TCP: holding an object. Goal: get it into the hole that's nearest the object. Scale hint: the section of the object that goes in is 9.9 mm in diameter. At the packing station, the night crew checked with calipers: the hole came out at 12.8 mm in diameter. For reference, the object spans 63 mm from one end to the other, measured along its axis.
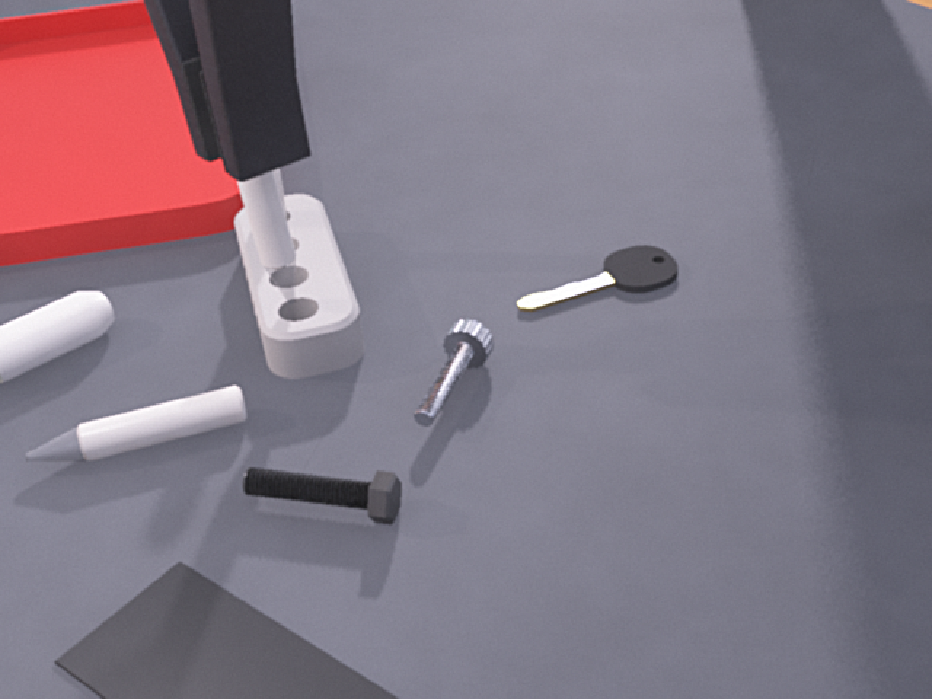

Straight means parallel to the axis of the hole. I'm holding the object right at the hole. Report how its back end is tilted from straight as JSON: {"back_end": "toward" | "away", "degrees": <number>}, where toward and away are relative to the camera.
{"back_end": "away", "degrees": 2.4}
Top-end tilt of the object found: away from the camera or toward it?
The top end is tilted 2.4° away from the camera.
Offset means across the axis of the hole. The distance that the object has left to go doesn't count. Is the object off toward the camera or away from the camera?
away from the camera
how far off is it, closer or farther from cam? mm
farther, 3.7 mm
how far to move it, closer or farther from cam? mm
closer, 3.7 mm
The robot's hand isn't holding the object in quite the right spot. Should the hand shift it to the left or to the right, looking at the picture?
It should shift it to the right.
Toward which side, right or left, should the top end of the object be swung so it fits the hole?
right
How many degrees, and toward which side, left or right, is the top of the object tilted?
4.5 degrees, left
